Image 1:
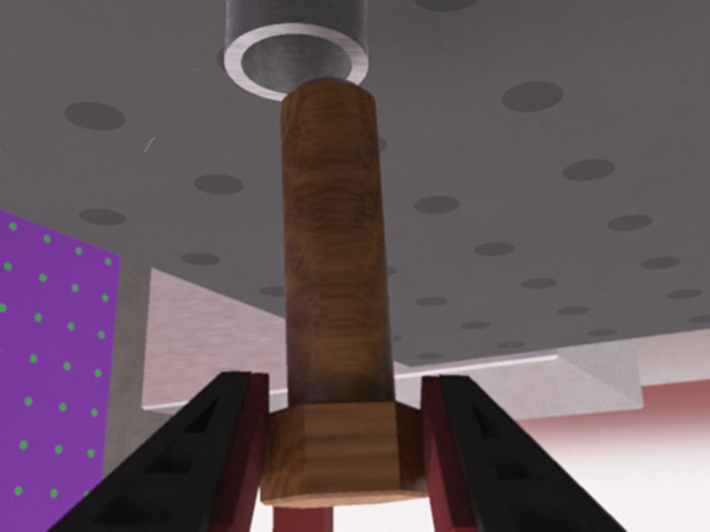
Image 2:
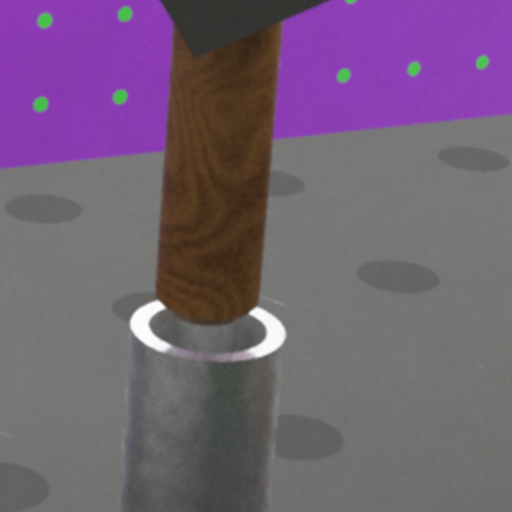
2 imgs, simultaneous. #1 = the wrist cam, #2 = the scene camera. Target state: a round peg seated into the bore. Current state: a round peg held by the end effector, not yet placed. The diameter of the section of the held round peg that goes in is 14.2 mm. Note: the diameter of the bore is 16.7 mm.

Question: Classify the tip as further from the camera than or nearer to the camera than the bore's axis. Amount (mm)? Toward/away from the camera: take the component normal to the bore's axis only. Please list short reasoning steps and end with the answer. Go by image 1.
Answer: Image 1: tip at x=327, y=95, bore at x=296, y=66
Image 2: tip at x=206, y=308, bore at x=207, y=327
Let g be the gap along the axis, d the offset away from image 1's camera, and s the offset to the right in image 1
s ≈ 4.6 mm
In image 1 it looks 4.1 mm out along the axis: 0.85 g + 0.53 d - 0.01 s = 4.1
In image 2 it looks -0.5 mm across the axis (right is positive): -1.0 d - 0.08 s = -0.5
Solving: g = 4.8 mm, d = 0.1 mm
Answer: further, 0.1 mm
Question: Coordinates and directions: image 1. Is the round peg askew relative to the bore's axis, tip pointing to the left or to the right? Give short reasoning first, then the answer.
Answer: Tip at x=327, y=95
50 mm back along its center line: x=343, y=435
If it were straight, that would be at x=327, y=435
The difference has a component of 16.2 px to the right
At about 7.74 px/mm, that's 16.2 / 7.74 = 2.1 mm
Its rear end leans asin(2.1 / 50) = 2° that way, so its tip points to the left
Answer: left
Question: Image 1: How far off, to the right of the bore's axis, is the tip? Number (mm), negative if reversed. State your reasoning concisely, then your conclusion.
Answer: Tip at x=327, y=95, bore at x=296, y=66
Gap along the axis ≈ 4.9 mm
Pushed straight in, it lands at x=327, y=66
Its miss has a component of 30.8 px to the right
Scale that way ≈ 6.67 px/mm
Offset = 30.8 / 6.67 = 4.6 mm
Answer: +4.6
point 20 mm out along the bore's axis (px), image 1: x=295, y=188
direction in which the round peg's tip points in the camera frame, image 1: [-0.05, -0.94, 0.32]
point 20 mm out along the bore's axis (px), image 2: x=218, y=194
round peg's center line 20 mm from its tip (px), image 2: x=216, y=174
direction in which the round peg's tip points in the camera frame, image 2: [-0.04, 0.93, 0.36]
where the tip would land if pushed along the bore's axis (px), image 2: x=203, y=341
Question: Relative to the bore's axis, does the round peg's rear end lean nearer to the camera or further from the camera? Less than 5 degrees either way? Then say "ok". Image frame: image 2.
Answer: ok
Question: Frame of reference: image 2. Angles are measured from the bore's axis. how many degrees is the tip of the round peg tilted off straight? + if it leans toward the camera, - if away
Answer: -2°
